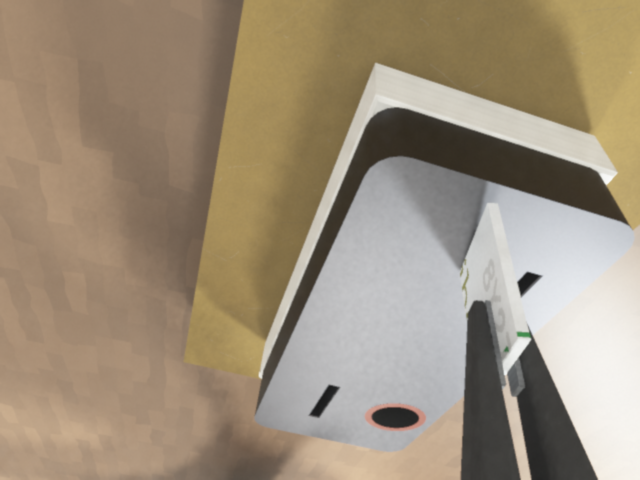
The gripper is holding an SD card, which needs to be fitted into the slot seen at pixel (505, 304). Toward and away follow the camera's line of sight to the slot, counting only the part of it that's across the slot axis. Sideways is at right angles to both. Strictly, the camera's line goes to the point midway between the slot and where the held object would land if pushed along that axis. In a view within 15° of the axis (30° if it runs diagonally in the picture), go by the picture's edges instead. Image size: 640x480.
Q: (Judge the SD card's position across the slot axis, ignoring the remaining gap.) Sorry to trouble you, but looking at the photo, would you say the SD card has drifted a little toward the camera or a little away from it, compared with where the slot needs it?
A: toward
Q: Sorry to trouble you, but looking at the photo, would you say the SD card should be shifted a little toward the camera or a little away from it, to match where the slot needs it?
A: away
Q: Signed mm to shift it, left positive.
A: -3 mm
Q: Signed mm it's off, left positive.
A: 3 mm
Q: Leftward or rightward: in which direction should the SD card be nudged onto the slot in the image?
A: Rightward
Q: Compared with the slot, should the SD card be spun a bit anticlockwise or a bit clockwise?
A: clockwise
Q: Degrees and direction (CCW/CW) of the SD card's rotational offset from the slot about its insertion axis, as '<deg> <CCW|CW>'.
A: 15.4 CCW
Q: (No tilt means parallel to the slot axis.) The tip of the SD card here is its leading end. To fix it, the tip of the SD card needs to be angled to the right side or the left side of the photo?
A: It needs to be angled to the left side.
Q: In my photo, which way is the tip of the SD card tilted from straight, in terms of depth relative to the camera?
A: Toward the camera
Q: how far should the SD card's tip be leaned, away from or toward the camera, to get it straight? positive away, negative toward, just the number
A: +4.3°
